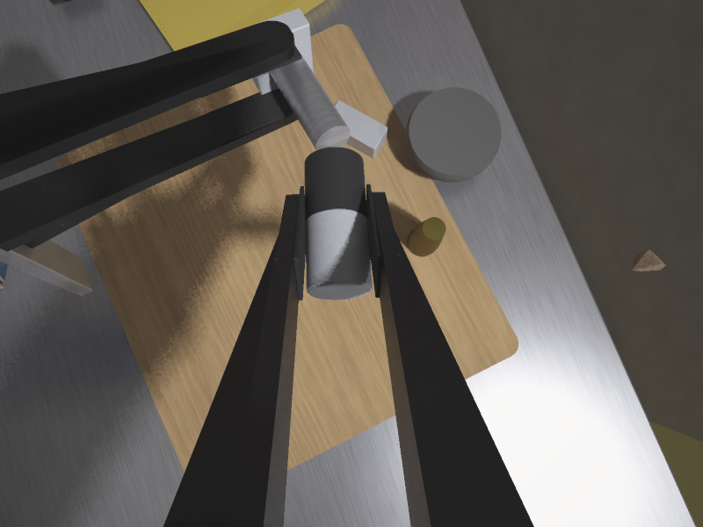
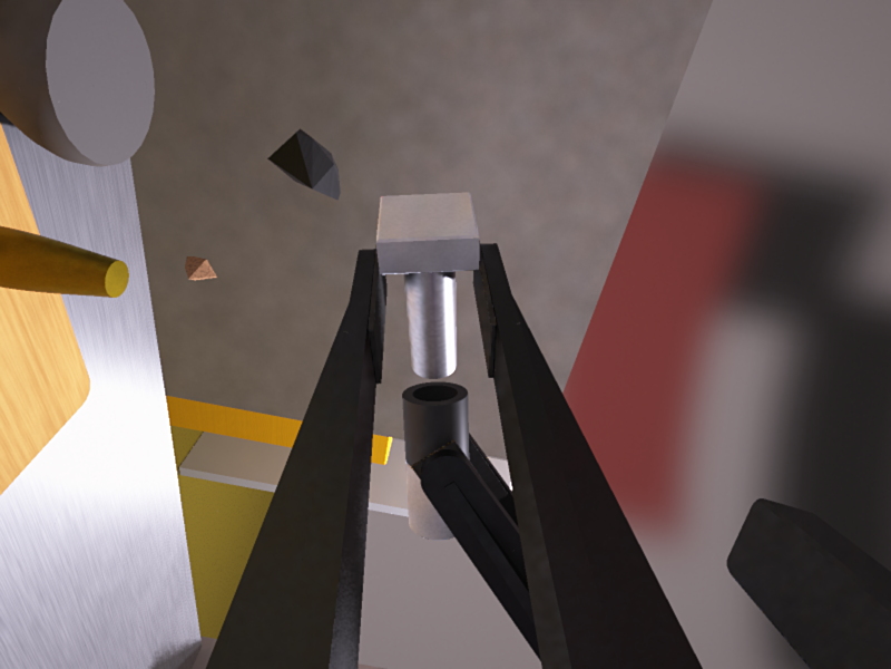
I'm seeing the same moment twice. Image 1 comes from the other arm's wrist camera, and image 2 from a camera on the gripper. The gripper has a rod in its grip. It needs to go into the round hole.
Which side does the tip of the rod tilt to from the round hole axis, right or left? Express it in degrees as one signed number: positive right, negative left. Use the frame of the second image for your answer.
1
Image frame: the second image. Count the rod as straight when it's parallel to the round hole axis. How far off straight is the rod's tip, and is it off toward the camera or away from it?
25°, away from the camera
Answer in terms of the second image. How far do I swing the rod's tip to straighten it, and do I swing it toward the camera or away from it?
25°, toward the camera
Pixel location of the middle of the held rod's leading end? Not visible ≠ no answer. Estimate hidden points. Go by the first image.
[333, 140]
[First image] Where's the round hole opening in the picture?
[334, 164]
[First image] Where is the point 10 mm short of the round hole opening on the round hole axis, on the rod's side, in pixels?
[332, 137]
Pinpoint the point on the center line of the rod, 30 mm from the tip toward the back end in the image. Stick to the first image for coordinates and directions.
[292, 75]
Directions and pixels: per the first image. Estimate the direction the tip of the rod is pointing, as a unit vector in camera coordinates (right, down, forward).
[0.47, 0.83, -0.29]
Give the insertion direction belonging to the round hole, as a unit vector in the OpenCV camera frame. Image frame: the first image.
[0.05, 0.95, -0.32]
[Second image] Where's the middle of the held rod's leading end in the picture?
[434, 363]
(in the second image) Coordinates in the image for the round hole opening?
[435, 393]
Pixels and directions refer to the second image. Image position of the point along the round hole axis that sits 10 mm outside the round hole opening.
[433, 359]
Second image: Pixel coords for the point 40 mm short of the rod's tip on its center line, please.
[427, 234]
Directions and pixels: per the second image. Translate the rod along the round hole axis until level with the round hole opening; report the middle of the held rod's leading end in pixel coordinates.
[435, 392]
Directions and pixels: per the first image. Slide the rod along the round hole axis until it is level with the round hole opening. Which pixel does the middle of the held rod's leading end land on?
[334, 164]
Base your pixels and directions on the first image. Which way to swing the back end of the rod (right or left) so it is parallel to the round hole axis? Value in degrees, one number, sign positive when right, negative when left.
25
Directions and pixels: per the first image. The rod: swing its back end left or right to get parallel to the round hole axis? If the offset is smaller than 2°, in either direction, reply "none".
Right
